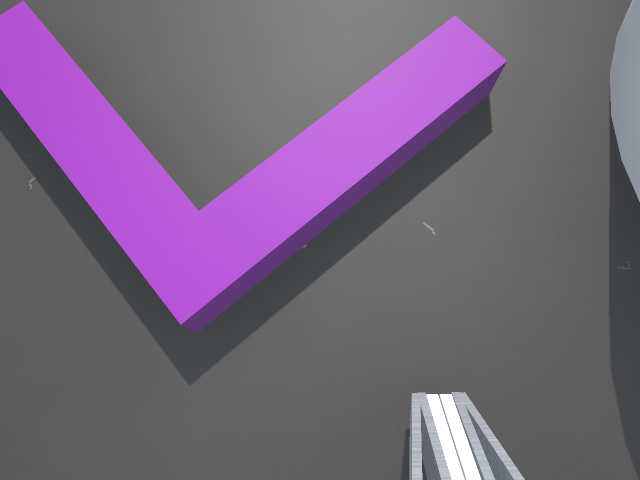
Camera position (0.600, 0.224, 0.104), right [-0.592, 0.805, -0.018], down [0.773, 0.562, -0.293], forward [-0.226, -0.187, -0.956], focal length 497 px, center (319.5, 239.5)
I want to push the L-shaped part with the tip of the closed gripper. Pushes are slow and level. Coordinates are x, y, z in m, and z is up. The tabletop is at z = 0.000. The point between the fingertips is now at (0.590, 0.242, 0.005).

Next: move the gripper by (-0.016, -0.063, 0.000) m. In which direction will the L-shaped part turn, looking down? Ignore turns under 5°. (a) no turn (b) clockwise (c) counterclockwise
a
